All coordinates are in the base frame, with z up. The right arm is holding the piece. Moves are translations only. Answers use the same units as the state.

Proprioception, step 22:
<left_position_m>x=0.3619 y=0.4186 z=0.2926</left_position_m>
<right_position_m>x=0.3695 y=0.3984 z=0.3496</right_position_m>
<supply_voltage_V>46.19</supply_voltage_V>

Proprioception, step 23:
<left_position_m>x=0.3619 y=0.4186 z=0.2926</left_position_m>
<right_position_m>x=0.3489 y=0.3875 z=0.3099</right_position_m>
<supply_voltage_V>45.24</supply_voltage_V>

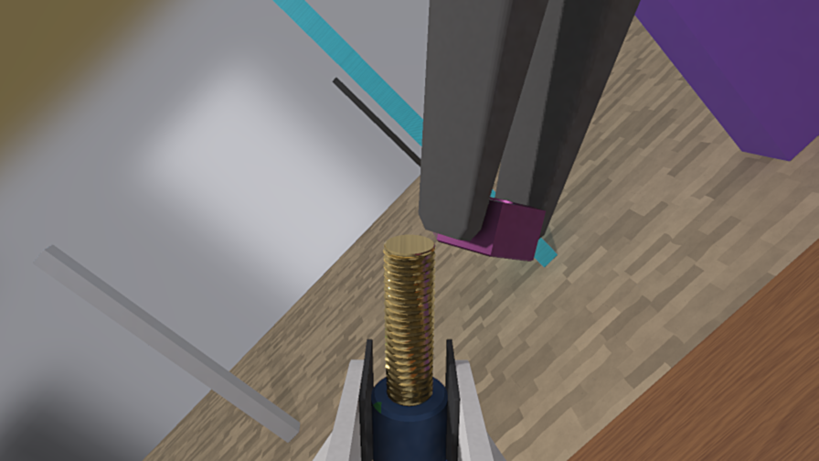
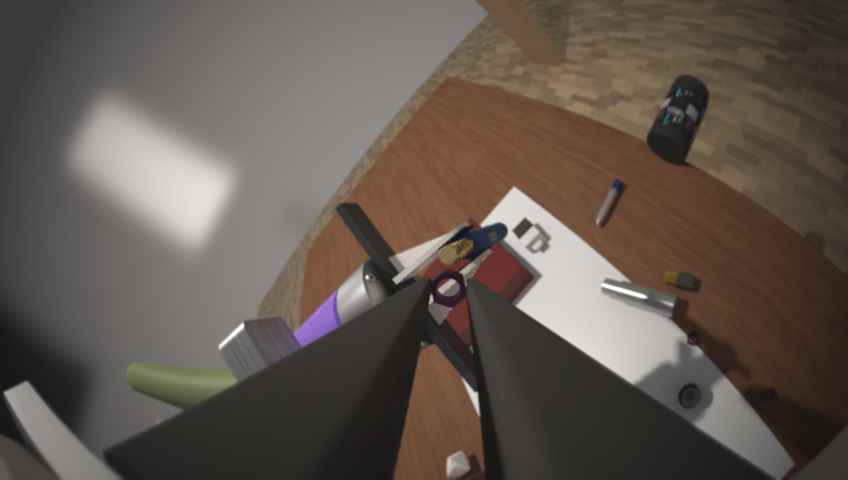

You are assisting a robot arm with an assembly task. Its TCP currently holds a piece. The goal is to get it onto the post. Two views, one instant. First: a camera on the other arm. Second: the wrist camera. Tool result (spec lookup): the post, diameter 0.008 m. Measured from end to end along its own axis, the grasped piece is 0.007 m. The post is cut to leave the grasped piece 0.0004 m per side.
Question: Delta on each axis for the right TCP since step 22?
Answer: x=-0.0206 y=-0.0109 z=-0.0397
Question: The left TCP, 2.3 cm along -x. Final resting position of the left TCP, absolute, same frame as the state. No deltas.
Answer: x=0.3389 y=0.4186 z=0.2926
